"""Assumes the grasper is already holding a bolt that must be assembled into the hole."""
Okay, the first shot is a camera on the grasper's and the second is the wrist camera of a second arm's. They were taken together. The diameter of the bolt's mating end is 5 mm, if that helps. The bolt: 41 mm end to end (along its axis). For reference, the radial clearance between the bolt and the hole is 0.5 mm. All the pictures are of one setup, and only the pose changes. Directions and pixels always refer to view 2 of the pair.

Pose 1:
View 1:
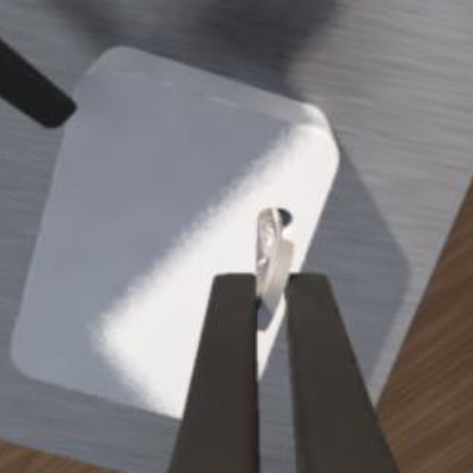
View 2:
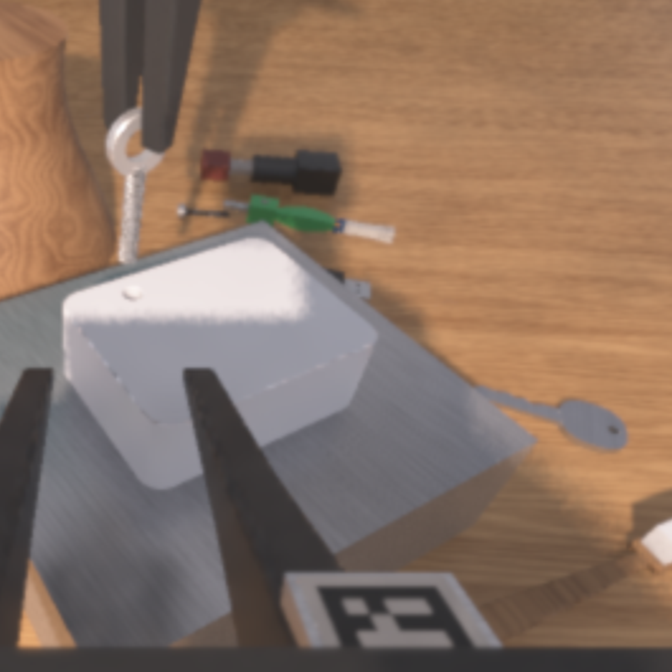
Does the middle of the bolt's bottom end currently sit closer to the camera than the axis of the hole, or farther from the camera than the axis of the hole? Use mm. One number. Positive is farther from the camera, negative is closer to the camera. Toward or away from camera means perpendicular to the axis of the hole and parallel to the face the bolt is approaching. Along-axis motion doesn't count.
-6.4

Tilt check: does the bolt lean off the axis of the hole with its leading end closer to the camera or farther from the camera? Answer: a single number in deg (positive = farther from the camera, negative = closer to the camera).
0

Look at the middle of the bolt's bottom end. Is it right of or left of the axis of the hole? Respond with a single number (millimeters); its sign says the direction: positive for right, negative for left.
-2.0
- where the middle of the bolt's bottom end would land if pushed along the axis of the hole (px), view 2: (124, 306)

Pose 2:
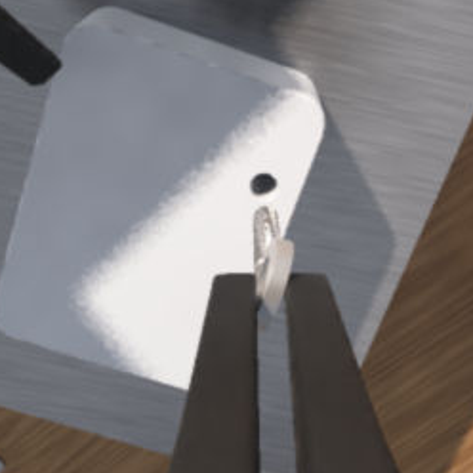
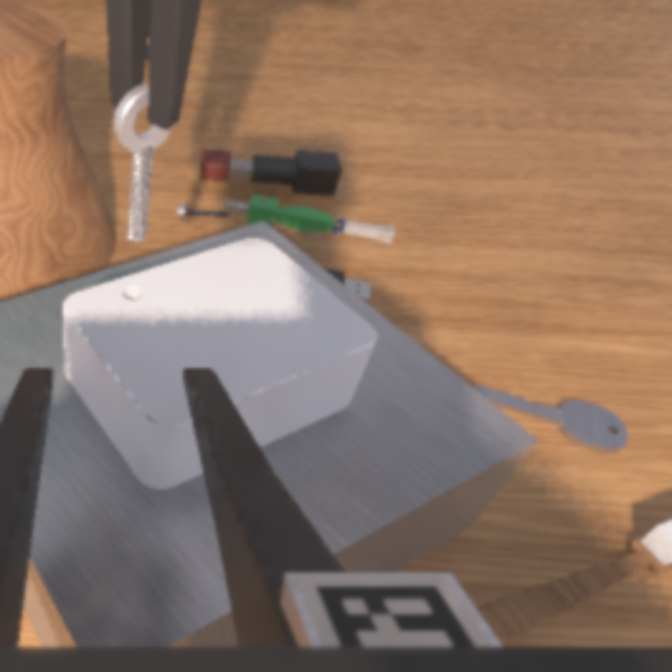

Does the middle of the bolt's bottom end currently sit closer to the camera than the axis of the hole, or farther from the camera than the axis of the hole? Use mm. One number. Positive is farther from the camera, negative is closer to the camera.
0.0

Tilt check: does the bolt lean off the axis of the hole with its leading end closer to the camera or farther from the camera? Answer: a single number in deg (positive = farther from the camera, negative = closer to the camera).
0

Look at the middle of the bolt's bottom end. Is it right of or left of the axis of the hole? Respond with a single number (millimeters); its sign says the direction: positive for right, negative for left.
0.0
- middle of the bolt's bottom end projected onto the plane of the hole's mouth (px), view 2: (132, 293)

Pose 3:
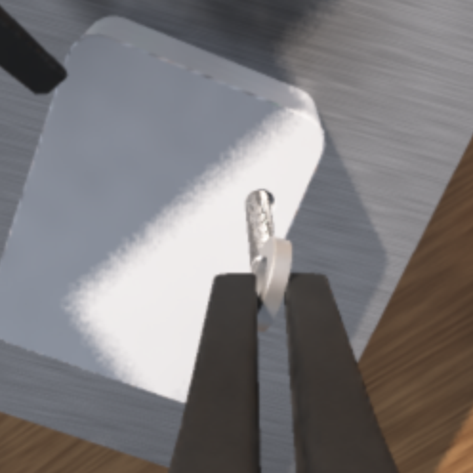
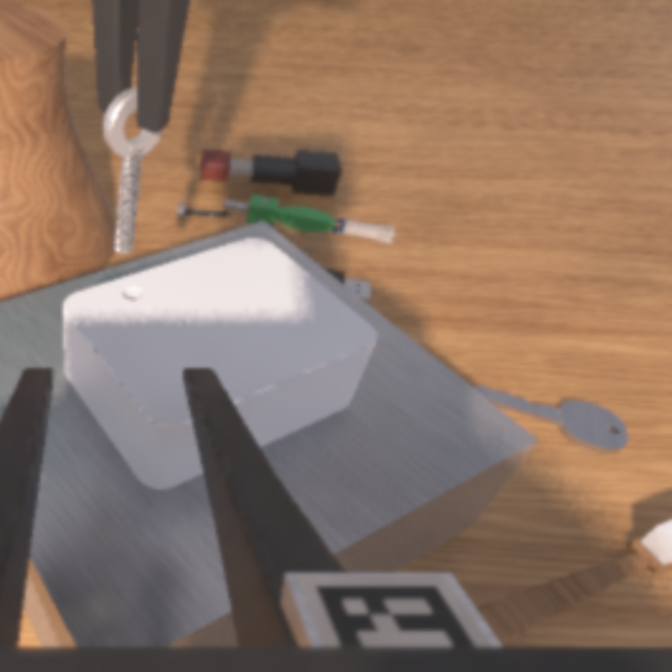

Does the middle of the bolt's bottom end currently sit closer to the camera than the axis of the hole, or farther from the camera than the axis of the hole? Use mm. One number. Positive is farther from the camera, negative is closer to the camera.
-6.3

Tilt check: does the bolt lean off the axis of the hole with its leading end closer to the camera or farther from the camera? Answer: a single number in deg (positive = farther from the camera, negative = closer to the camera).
-6

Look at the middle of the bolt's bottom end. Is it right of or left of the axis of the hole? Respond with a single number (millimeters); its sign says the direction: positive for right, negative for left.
-3.3
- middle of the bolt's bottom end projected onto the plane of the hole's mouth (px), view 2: (120, 306)

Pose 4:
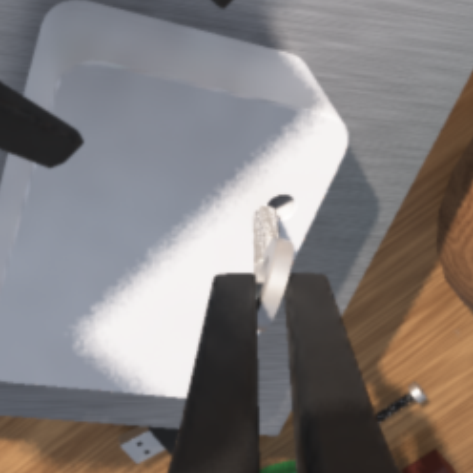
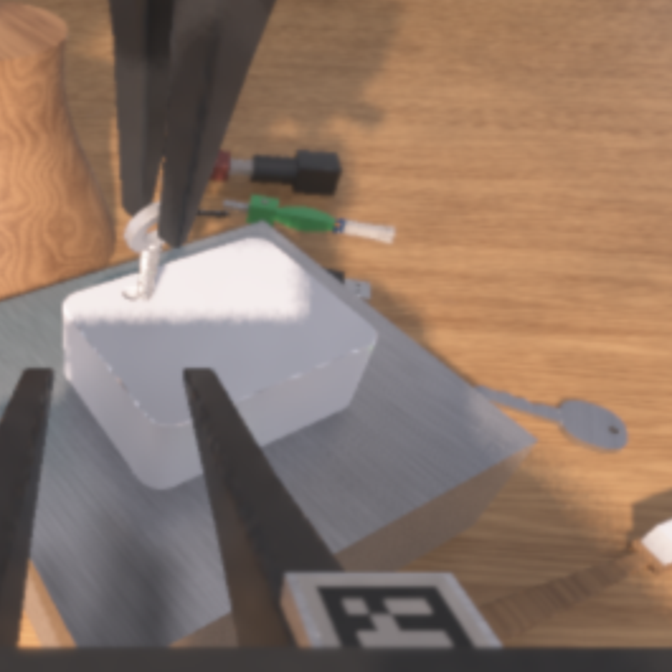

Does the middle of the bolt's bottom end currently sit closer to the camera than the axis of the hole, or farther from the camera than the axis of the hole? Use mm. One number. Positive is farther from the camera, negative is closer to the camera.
-1.2

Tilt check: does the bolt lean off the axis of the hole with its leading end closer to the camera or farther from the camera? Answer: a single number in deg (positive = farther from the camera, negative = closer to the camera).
22

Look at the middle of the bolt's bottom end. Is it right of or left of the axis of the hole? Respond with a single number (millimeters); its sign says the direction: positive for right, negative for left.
3.4
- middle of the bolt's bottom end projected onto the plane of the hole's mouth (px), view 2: (144, 296)
